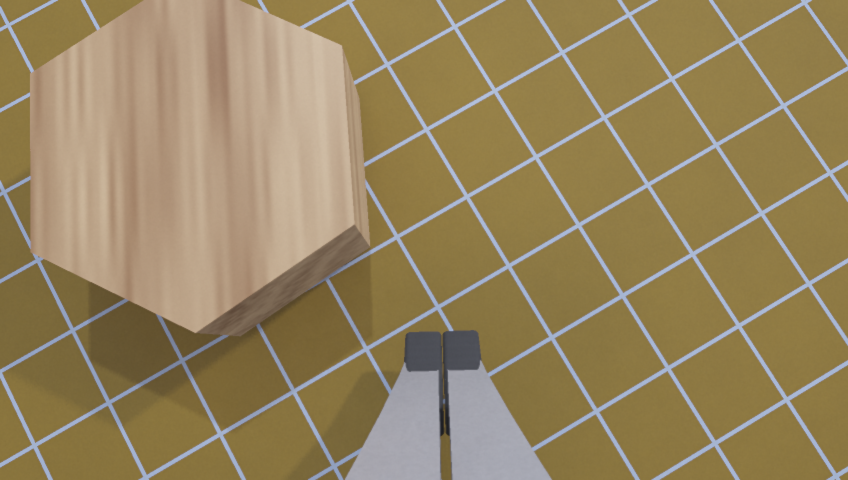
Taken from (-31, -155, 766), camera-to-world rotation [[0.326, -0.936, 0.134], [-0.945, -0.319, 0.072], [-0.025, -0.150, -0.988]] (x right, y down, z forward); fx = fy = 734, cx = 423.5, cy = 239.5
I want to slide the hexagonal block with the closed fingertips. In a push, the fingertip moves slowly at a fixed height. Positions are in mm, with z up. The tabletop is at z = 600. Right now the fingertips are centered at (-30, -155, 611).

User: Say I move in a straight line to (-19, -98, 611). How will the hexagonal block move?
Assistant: It slides, and turns clockwise by about 20° (seen from above).
